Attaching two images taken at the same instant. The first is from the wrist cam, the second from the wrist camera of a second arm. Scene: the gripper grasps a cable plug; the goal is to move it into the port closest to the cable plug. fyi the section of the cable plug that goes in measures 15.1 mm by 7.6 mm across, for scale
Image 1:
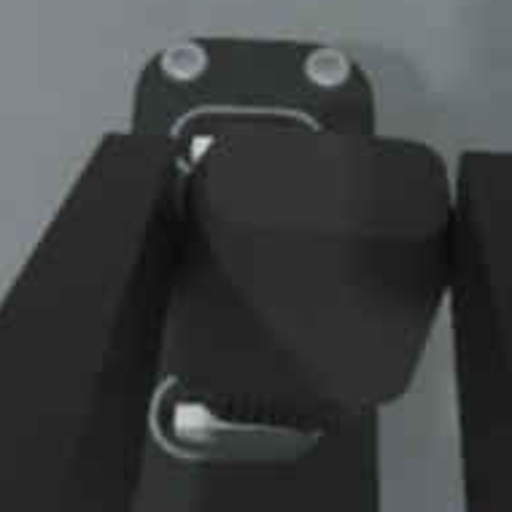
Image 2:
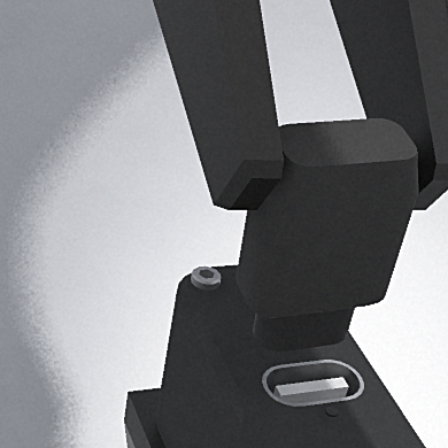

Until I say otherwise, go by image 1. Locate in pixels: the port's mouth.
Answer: (237, 414)
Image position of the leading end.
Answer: (279, 392)
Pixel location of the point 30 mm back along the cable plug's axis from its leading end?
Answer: (322, 209)
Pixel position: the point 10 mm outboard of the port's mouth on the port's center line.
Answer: (238, 371)
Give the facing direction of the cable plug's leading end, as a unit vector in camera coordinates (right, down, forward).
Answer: [-0.18, 0.58, 0.79]
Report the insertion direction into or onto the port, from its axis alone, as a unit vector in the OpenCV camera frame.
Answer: [-0.11, 0.53, 0.84]
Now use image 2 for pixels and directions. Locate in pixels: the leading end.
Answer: (300, 331)
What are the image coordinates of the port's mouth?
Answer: (313, 382)
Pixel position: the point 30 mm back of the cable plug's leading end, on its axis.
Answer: (340, 166)
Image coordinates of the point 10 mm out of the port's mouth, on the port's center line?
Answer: (328, 334)
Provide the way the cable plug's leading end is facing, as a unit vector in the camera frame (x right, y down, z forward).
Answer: [-0.15, 0.67, 0.73]
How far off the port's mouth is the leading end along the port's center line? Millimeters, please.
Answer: 9.5 mm
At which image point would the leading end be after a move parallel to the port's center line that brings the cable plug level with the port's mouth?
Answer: (287, 377)
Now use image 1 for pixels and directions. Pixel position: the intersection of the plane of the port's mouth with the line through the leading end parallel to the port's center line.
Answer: (275, 432)
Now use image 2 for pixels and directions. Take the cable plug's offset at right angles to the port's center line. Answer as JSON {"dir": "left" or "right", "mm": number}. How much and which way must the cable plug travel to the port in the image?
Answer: {"dir": "right", "mm": 4.2}
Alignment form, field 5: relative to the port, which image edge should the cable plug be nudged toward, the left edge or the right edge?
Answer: Right edge
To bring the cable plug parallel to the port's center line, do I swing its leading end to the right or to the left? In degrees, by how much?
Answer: Left, 1°
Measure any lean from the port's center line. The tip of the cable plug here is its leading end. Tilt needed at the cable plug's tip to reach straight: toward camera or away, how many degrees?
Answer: Toward, 6°
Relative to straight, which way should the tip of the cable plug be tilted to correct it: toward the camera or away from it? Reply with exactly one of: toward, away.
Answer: toward
